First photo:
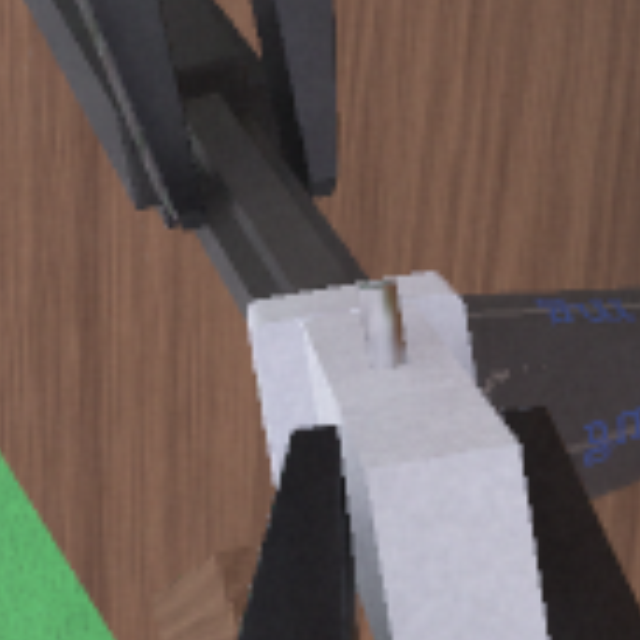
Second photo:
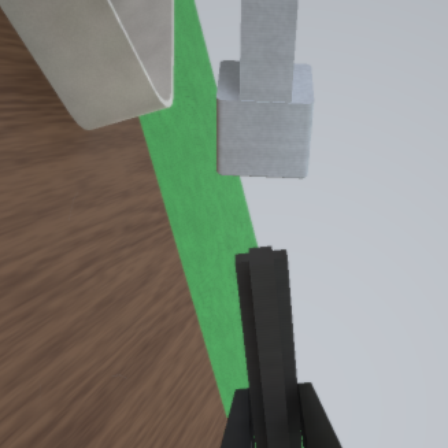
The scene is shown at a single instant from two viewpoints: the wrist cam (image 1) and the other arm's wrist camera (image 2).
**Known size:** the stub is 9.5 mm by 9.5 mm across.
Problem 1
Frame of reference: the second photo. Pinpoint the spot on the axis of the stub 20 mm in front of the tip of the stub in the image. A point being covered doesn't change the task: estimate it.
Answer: x=250, y=142
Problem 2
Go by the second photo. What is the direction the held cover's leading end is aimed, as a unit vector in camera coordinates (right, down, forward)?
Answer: [-0.04, 0.70, 0.71]
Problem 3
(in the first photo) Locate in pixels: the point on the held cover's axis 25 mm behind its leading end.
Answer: x=390, y=447
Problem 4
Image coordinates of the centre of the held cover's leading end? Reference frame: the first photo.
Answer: x=358, y=383
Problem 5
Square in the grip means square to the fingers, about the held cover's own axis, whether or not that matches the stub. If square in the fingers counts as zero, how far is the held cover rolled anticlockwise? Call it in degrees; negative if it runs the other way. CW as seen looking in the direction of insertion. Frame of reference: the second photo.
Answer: +3.6
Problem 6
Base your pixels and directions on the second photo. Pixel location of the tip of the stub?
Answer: x=260, y=255
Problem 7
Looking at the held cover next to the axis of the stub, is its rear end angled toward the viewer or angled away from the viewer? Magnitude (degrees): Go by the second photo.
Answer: 14.7° toward
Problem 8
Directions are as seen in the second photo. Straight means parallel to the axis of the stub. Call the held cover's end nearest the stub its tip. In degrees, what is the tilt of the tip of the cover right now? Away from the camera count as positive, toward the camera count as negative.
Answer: +14.7°
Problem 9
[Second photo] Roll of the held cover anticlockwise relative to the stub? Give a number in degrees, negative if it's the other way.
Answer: -2.8
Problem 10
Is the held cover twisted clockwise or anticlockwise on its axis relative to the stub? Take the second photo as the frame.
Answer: clockwise
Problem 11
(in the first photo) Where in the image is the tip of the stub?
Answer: x=332, y=339
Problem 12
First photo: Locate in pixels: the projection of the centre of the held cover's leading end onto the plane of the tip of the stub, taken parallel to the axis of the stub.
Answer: x=300, y=293
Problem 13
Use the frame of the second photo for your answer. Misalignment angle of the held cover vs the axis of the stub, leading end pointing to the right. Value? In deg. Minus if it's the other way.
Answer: -6.8
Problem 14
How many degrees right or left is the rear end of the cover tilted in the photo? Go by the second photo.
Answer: 6.8° right.
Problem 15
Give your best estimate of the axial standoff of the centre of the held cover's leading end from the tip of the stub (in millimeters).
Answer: 18.7
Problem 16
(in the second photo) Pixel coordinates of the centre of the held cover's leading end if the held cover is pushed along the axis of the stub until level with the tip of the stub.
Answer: x=271, y=263
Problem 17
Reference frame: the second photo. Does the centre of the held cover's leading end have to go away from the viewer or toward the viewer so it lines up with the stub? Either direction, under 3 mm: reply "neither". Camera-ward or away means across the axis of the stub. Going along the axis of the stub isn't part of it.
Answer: away
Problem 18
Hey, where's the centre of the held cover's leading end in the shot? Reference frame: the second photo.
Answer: x=262, y=155
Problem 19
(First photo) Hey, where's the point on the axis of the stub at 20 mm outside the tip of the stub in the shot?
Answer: x=396, y=438
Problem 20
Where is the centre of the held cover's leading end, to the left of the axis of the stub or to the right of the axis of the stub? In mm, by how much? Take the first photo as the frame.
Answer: 2.5 mm left
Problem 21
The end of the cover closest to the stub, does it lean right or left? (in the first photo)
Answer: It leans right.
